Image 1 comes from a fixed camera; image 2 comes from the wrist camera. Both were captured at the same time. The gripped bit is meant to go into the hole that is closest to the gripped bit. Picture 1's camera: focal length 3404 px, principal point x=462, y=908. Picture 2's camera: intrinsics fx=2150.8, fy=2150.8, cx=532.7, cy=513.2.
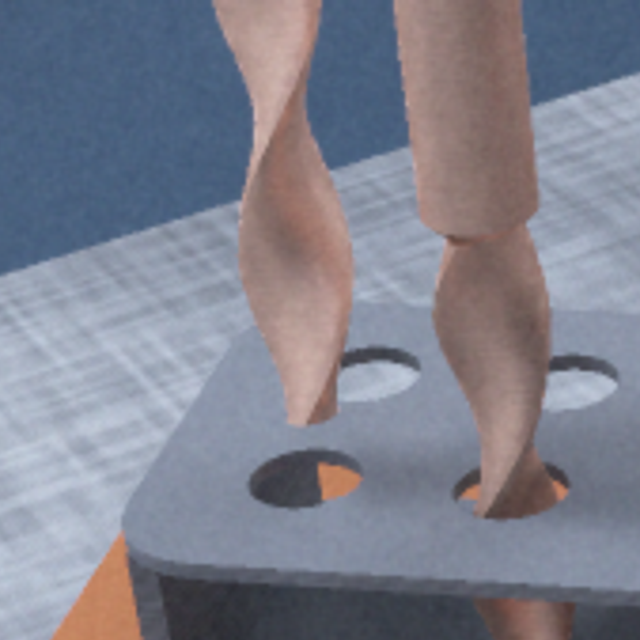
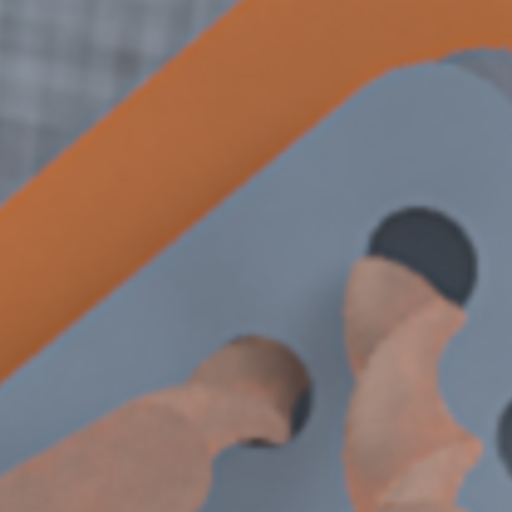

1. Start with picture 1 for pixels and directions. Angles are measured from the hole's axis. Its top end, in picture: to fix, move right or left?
left

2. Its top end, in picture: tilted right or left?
right

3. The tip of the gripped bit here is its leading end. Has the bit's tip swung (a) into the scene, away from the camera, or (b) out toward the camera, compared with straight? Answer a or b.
b

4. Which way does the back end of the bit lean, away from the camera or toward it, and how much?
Away from the camera, 19.0 degrees.

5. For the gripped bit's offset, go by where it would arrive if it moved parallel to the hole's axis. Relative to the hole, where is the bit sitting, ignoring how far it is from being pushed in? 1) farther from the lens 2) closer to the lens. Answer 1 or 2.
1

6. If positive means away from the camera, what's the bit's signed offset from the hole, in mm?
+0.8 mm

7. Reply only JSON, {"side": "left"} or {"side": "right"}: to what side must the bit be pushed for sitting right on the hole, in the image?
{"side": "left"}

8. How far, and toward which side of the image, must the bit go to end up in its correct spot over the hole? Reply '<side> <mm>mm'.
left 1.6mm

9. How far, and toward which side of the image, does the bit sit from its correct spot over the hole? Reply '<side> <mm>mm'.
right 1.6mm
